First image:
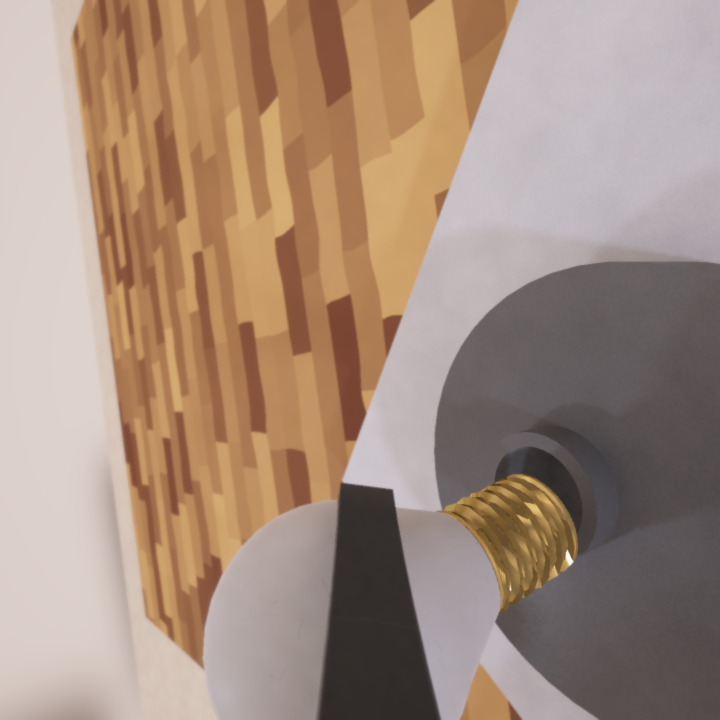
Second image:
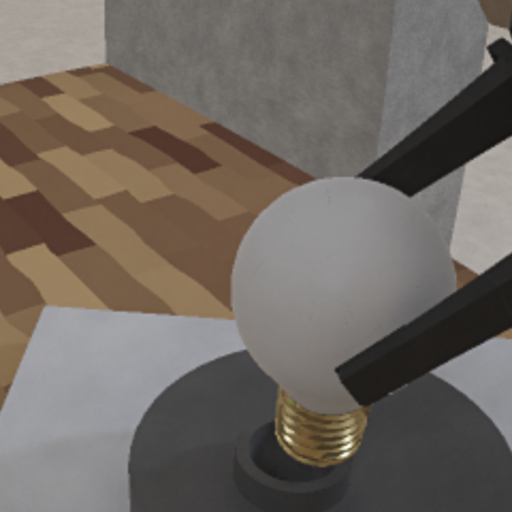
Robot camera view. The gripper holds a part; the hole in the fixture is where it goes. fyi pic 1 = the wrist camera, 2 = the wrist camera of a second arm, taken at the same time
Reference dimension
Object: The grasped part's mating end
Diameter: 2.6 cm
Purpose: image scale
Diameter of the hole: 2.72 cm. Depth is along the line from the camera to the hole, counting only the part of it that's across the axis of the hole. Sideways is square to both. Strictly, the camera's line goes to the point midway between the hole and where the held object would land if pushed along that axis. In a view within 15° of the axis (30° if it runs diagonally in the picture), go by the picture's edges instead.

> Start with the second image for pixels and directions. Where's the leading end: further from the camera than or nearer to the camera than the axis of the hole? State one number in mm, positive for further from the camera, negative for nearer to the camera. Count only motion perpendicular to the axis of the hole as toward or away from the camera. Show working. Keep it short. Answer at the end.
The second image: leading end at (318, 431), hole at (294, 449)
The first image: leading end at (537, 520), hole at (535, 497)
Let g be the gap along the axis, d the offset away from the second image's camera, and s the offset to the right in the second image
s ≈ 6.1 mm
In the second image it looks 6.0 mm out along the axis: 0.73 g + 0.69 d - 0.01 s = 6.0
In the first image it looks 1.9 mm out along the axis: 0.65 g - 0.71 d - 0.28 s = 1.9
Solving: g = 7.0 mm, d = 1.4 mm
Answer: +1.4
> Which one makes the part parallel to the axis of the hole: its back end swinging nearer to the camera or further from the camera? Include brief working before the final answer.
If it were straight, the part would be seen about 48° from end-on
It's seen about 36° from end-on
Its back end leans 48 - 36 = 12° nearer to the camera, so its leading end points further from the camera
Answer: further
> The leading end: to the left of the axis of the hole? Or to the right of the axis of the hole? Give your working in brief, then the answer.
Leading end at (318, 431), hole at (294, 449)
Gap along the axis ≈ 7.1 mm
Pushed straight in, it lands at (315, 449)
Its miss has a component of 20.9 px to the right
Scale that way ≈ 3.42 px/mm
Offset = 20.9 / 3.42 = 6.1 mm
Answer: right
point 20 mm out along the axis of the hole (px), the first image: (485, 517)
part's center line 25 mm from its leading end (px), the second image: (328, 377)
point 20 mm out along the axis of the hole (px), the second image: (301, 397)
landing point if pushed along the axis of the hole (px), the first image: (554, 513)
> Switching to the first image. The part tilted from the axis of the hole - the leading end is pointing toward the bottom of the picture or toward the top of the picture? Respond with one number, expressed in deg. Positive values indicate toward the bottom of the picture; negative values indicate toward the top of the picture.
-5
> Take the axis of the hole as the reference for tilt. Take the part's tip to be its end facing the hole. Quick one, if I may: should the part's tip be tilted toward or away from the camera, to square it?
Away
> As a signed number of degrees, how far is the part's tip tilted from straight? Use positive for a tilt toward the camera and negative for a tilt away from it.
+12°
